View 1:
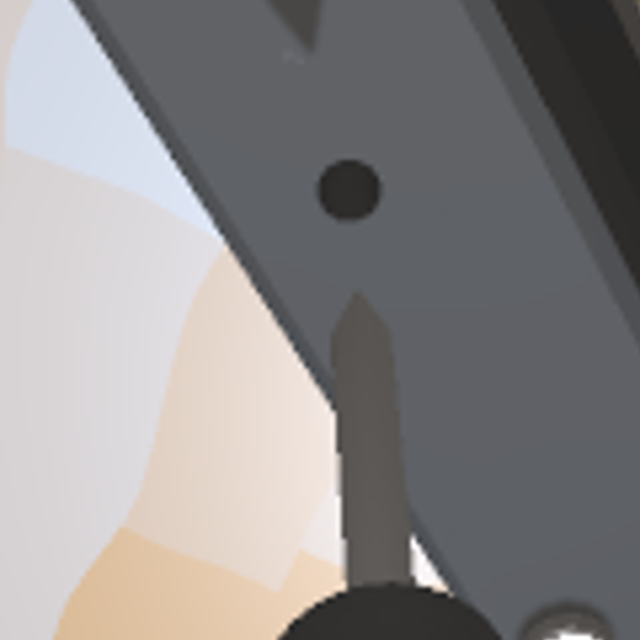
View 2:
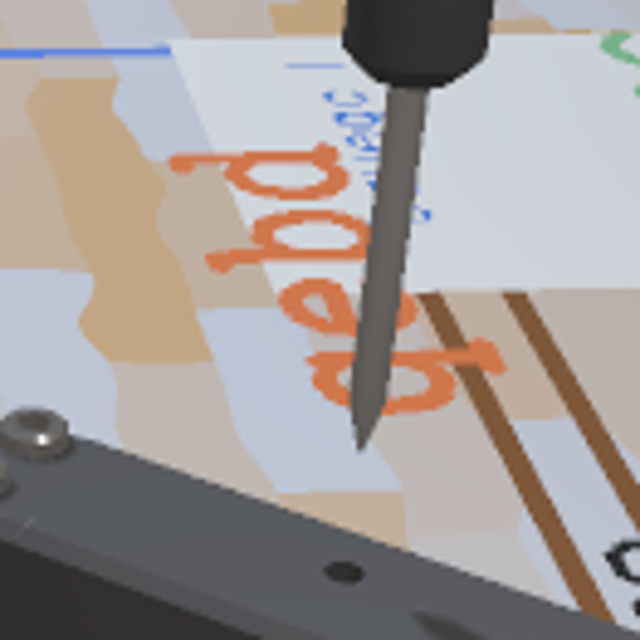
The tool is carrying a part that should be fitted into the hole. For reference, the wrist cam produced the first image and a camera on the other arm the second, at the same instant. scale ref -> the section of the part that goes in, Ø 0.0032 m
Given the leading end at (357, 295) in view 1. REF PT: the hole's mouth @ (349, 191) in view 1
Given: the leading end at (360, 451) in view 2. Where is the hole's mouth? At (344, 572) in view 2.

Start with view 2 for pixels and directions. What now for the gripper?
It's lined up and straight, so guide it straight in.
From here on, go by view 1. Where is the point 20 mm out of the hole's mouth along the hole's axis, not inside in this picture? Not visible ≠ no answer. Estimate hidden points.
(363, 373)
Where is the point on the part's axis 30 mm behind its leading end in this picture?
(383, 624)
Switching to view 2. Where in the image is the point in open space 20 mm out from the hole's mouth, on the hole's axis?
(371, 365)
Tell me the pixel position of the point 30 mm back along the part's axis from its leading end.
(405, 109)
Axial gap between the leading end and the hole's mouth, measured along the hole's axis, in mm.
12.0 mm
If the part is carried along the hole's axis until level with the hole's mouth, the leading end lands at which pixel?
(344, 572)
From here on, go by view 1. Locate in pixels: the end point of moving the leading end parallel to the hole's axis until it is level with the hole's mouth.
(349, 191)
